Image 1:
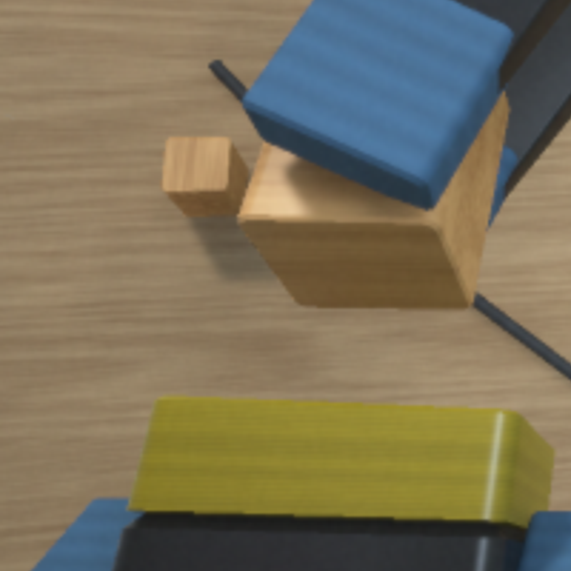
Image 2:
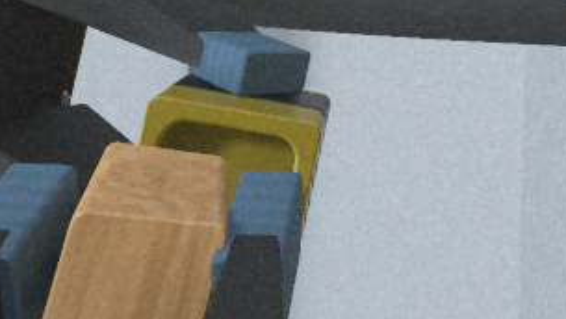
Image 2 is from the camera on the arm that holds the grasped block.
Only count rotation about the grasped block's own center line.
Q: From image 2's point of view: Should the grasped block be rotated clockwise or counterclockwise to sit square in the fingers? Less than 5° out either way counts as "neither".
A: counterclockwise

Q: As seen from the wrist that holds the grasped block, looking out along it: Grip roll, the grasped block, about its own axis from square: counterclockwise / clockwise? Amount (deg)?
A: 11° clockwise

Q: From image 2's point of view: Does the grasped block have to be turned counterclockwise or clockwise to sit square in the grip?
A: counterclockwise
